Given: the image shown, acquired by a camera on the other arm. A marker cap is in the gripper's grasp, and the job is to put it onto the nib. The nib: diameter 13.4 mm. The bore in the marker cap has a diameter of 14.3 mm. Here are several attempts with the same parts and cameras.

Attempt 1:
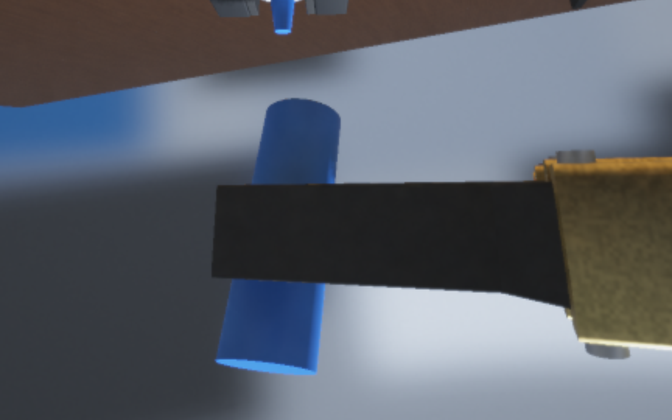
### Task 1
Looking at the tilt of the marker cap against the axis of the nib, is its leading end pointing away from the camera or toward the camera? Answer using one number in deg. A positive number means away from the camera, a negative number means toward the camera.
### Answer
21
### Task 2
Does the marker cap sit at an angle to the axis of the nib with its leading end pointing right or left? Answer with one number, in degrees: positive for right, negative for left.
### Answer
9
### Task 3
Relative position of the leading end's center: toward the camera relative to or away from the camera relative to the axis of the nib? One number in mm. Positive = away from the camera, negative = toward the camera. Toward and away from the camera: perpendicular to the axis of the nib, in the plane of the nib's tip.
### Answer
-2.7
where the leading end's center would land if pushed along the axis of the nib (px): [301, 28]

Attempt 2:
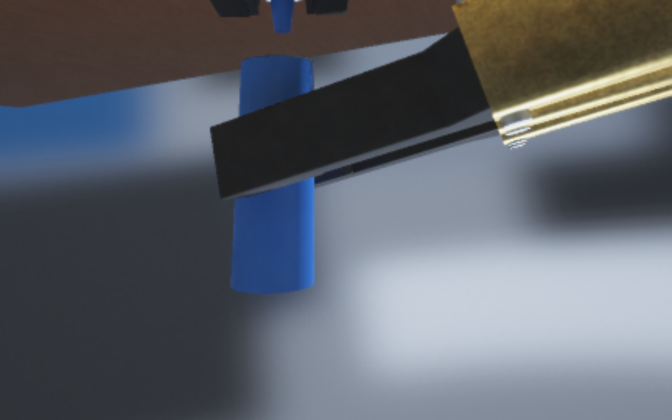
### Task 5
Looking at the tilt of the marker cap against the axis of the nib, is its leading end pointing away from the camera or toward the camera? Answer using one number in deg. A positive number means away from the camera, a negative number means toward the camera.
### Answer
-1
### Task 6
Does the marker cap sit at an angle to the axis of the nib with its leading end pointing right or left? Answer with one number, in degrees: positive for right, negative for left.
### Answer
2
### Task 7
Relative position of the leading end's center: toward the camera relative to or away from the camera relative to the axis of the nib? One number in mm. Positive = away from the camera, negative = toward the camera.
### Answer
-1.6
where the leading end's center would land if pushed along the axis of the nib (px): [277, 29]

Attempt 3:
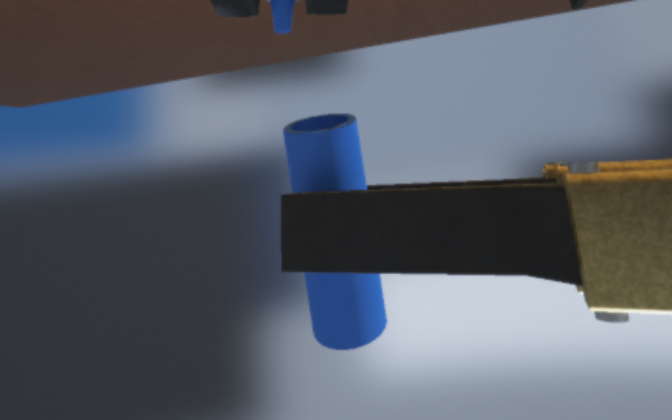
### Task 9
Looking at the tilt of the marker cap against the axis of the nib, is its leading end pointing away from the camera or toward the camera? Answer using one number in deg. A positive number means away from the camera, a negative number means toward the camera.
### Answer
-18
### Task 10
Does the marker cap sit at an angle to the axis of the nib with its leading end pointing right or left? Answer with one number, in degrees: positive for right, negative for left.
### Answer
-7
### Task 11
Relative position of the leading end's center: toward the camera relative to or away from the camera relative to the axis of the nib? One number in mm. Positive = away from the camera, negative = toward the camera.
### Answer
-0.8
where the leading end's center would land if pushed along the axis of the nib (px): [316, 29]

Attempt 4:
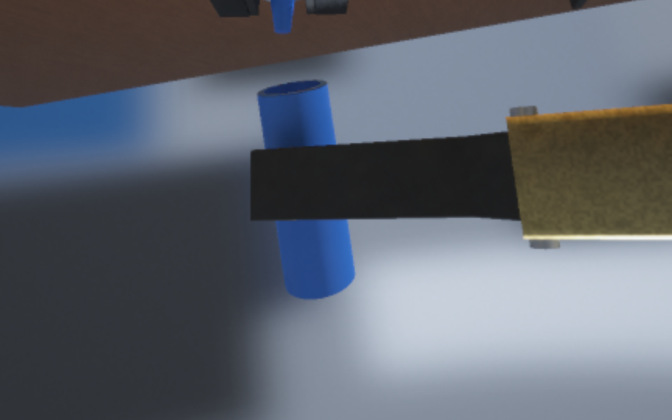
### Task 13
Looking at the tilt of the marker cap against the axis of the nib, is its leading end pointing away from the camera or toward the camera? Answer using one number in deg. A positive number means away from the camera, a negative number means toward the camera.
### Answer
-18
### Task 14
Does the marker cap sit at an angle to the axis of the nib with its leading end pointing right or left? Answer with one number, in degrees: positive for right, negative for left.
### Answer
-8
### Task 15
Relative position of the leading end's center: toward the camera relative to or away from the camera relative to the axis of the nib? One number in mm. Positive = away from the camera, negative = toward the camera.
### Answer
2.7
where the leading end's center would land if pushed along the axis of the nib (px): [291, 34]

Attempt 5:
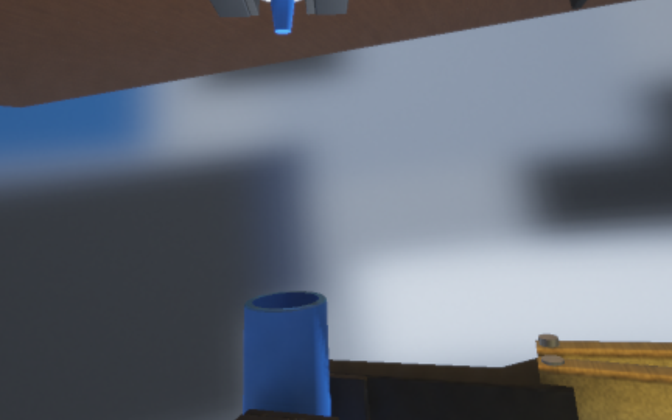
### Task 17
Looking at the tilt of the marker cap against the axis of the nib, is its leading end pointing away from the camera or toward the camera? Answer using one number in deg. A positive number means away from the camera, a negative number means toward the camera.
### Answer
0
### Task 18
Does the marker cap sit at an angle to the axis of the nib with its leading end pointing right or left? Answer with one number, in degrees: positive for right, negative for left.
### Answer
0
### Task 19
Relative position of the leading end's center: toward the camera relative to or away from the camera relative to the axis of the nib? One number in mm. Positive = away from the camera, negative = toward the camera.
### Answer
0.0
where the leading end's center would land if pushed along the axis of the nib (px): [282, 31]
